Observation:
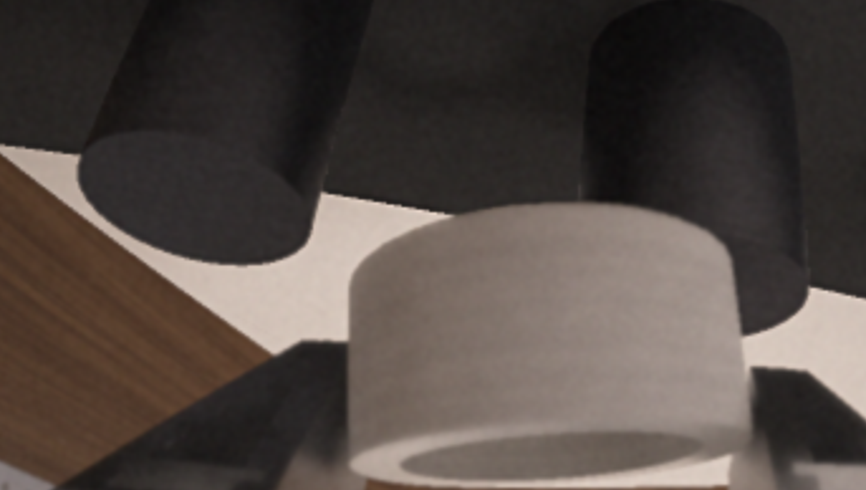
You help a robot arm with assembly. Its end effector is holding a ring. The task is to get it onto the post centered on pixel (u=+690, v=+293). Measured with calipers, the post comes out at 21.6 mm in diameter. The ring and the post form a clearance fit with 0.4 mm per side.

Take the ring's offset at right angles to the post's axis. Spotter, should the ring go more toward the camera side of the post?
No
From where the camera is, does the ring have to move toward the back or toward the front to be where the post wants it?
back
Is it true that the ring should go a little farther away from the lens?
Yes
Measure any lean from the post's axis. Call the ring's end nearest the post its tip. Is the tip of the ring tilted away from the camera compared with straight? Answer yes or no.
no
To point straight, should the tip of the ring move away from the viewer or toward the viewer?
away
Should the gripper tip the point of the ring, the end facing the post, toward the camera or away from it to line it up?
Away from it
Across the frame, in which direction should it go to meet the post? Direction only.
right
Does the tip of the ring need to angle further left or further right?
Further right
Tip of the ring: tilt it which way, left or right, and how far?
8° to the right
